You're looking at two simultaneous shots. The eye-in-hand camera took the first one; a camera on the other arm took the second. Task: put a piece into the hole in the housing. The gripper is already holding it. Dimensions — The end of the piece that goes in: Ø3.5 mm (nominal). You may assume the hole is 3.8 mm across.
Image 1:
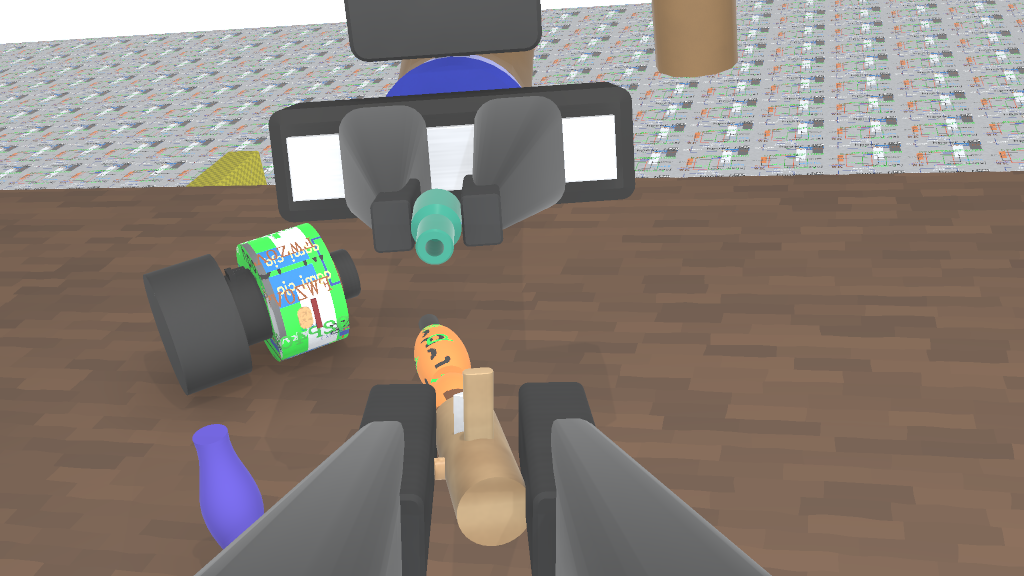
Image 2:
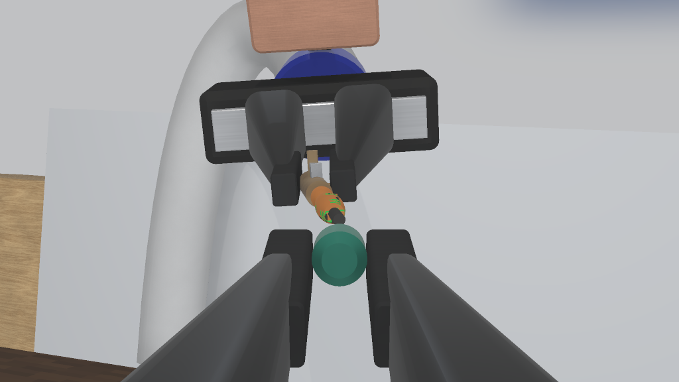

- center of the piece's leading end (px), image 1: [428, 323]
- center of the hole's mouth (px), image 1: [434, 247]
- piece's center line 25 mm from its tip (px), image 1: [448, 379]
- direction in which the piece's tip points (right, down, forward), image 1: [-0.19, -0.30, 0.93]
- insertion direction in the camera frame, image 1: [-0.04, -0.39, 0.92]
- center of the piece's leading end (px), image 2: [339, 219]
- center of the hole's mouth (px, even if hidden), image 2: [339, 240]
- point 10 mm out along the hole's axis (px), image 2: [339, 233]
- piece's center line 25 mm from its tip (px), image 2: [326, 203]
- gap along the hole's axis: 36.0 mm
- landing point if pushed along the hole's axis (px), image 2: [339, 241]
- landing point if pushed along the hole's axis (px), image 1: [434, 248]

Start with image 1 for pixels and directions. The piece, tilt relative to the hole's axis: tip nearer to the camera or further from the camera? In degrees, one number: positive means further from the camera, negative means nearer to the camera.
6

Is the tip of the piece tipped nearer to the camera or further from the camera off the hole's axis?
further

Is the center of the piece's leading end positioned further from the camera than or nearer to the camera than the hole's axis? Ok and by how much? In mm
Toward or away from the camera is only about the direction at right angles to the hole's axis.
0.1 mm further

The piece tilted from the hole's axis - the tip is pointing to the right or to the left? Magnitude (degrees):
8° left
